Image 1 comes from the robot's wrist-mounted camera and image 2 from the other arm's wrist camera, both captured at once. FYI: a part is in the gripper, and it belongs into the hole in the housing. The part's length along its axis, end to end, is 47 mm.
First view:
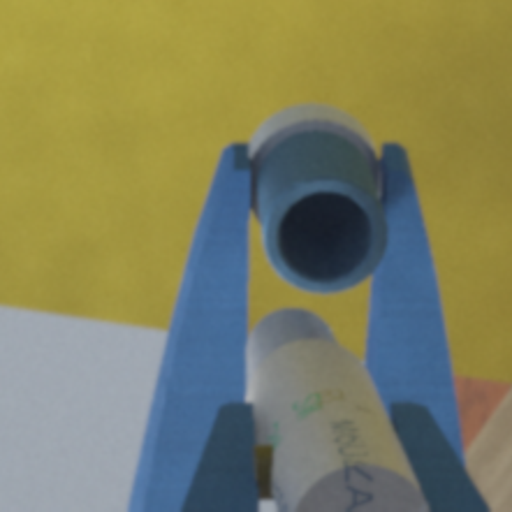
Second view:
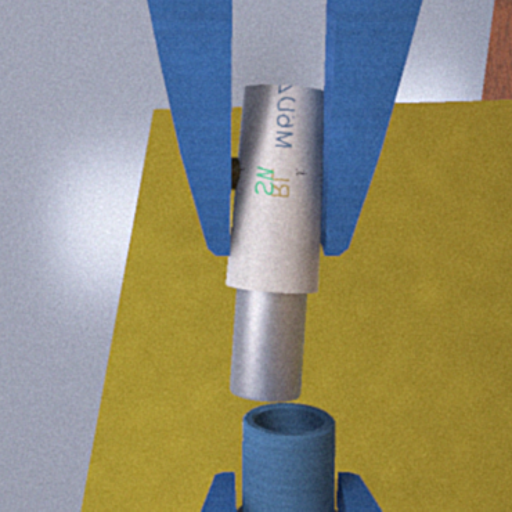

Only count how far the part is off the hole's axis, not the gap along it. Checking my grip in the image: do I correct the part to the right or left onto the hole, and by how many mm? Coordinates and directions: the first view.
Right, 6 mm
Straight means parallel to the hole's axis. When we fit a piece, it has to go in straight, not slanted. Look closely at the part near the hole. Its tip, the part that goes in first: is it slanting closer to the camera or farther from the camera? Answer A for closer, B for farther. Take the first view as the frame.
B
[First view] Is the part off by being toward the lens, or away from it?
Away from the lens, 10 mm.
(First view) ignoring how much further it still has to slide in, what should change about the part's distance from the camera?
make it closer
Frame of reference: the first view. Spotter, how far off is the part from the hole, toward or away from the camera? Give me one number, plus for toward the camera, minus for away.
-10 mm
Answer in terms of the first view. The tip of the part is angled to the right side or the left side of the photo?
It is angled to the left side.
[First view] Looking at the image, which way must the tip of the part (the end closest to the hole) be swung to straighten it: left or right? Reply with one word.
right
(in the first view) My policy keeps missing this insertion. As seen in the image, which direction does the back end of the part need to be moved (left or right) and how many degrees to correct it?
Left, 5 degrees
